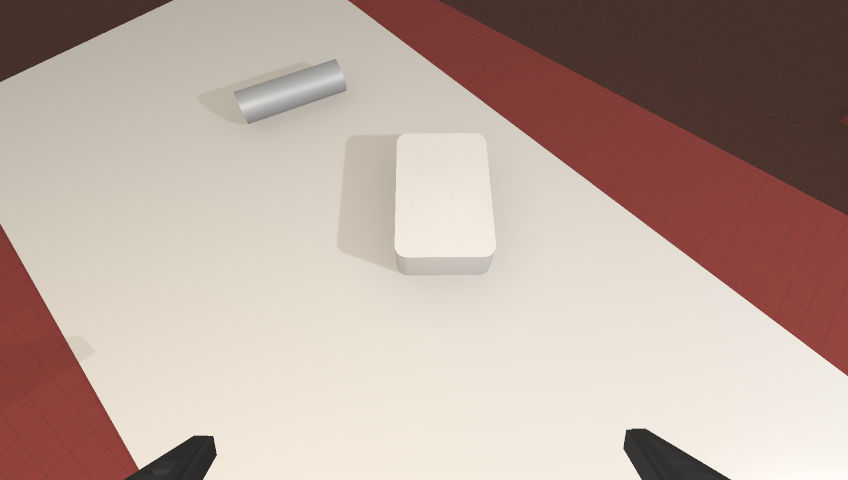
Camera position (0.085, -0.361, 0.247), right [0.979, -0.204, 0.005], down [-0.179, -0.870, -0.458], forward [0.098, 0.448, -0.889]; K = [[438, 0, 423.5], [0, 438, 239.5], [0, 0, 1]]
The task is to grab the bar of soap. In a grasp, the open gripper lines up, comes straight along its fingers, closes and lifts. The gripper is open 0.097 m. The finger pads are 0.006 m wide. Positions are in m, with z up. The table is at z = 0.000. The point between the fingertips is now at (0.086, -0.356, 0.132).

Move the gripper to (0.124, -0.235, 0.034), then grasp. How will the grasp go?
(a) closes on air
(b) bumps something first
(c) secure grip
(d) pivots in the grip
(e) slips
a
